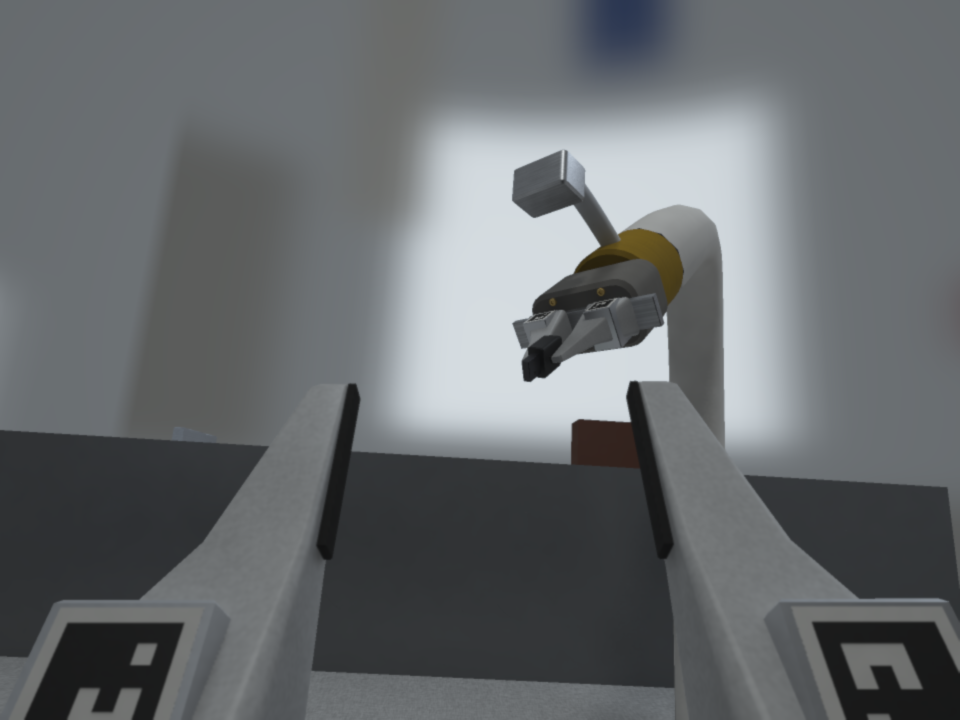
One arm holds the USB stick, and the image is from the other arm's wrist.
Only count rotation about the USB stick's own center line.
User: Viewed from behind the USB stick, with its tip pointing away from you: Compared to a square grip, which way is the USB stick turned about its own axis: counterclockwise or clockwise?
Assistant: Counterclockwise
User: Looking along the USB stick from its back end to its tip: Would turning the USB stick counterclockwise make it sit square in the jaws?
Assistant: No
